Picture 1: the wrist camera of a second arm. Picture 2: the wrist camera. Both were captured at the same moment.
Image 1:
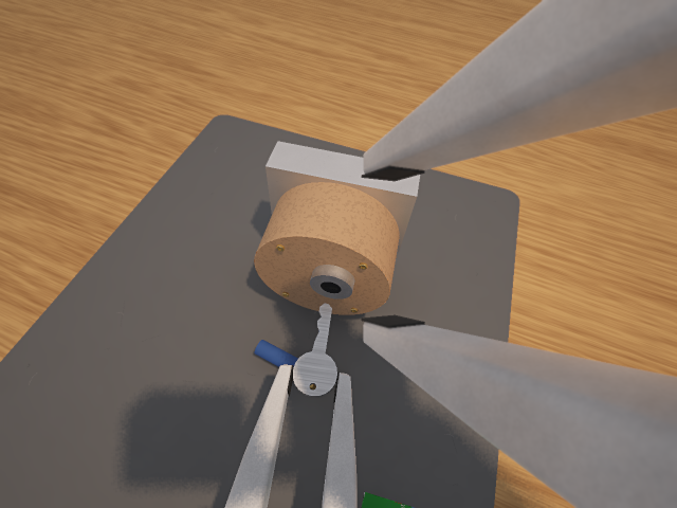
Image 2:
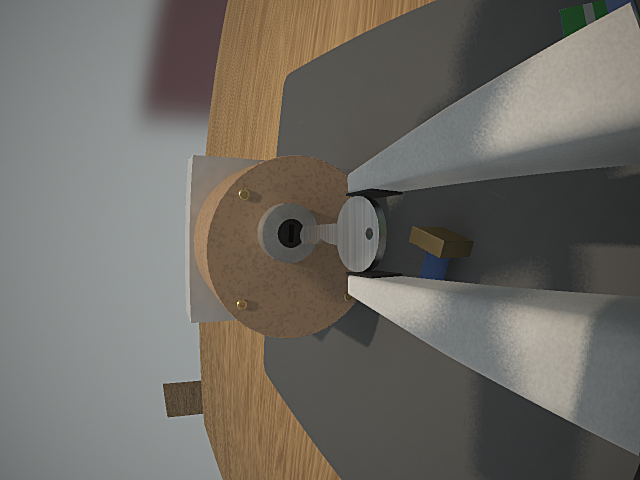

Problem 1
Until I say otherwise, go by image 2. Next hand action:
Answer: Tilt the grasped key's tail end 5° down in the image, pivoting on its tip. Then guide it straight in.

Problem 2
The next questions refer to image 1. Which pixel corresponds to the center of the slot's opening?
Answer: (330, 287)

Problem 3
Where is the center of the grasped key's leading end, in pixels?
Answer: (326, 304)

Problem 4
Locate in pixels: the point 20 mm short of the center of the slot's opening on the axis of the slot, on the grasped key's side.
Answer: (323, 313)

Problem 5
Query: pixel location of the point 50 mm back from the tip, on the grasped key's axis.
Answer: (314, 380)

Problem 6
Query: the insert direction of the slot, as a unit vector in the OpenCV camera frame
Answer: [0.23, -0.80, 0.56]

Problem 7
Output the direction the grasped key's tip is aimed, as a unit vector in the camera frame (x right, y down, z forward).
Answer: [0.14, -0.81, 0.57]

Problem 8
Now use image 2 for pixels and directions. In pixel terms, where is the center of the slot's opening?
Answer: (291, 233)

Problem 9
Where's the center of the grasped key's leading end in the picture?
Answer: (302, 235)

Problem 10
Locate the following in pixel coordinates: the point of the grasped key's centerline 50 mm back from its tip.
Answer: (366, 233)

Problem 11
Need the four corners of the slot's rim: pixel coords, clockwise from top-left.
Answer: (289, 224), (294, 224), (293, 242), (288, 242)

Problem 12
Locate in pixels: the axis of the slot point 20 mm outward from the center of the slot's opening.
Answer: (309, 236)

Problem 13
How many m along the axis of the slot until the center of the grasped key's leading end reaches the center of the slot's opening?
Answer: 0.0128 m

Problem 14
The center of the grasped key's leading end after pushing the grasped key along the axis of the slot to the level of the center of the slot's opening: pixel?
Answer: (291, 233)

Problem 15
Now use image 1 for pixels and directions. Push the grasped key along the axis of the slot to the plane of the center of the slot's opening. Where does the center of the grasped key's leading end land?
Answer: (330, 287)
